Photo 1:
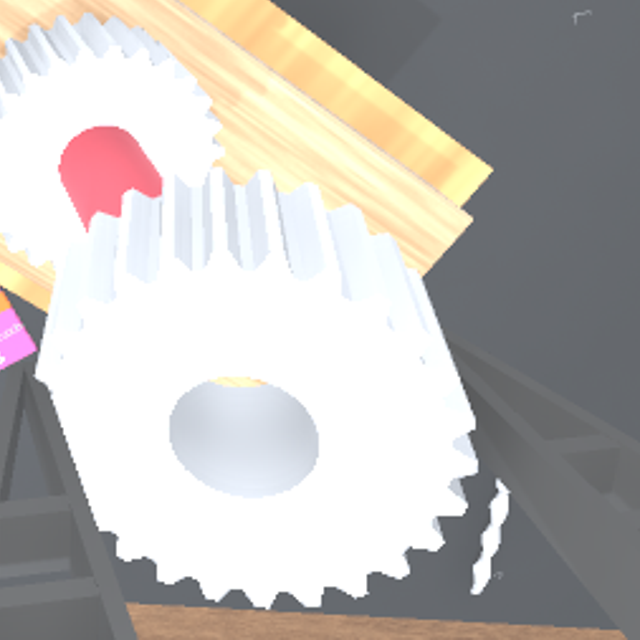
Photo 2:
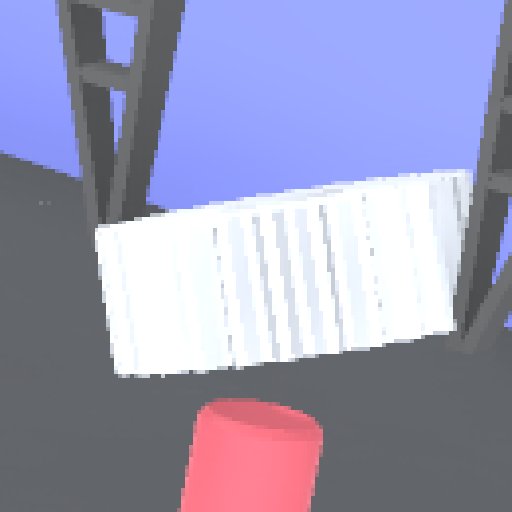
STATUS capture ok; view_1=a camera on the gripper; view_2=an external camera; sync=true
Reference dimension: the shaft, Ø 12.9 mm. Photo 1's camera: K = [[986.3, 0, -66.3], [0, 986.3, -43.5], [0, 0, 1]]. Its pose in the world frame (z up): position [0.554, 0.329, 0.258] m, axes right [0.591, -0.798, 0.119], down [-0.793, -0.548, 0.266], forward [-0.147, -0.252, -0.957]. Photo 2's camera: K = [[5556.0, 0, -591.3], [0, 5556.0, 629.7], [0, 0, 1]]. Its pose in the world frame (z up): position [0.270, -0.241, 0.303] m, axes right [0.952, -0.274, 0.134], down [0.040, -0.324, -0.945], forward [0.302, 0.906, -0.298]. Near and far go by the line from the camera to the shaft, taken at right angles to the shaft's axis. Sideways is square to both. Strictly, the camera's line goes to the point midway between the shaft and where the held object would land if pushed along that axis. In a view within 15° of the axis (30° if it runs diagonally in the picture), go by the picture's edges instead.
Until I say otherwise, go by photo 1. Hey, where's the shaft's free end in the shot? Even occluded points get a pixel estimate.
(200, 329)
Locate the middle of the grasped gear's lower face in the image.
(234, 333)
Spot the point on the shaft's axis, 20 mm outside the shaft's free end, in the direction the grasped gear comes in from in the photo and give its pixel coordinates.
(281, 465)
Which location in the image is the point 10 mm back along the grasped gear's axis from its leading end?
(239, 401)
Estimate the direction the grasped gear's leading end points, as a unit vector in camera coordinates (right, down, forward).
[0.24, -0.28, 0.93]
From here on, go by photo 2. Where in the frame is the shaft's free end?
(262, 414)
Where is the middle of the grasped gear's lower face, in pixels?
(302, 344)
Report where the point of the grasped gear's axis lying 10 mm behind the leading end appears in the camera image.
(287, 247)
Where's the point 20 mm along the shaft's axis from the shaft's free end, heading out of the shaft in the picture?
(298, 224)
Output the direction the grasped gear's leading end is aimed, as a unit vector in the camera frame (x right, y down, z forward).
[0.16, 0.98, 0.10]
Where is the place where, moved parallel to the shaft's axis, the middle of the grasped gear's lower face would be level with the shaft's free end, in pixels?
(289, 410)
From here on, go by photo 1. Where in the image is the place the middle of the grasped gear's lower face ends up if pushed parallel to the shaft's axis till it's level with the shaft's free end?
(208, 293)
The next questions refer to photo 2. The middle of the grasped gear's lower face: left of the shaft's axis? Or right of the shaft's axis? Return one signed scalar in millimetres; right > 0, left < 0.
+3
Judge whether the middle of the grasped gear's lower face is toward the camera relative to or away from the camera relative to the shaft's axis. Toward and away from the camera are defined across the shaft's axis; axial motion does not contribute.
Away
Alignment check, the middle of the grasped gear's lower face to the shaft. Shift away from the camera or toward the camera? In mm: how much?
4 mm toward
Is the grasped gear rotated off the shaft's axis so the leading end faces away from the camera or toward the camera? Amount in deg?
8 degrees toward
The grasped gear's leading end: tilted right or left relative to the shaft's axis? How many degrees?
19 degrees right
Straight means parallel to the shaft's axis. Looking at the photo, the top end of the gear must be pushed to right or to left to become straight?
right
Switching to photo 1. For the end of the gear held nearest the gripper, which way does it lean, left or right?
left
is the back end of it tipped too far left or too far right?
left
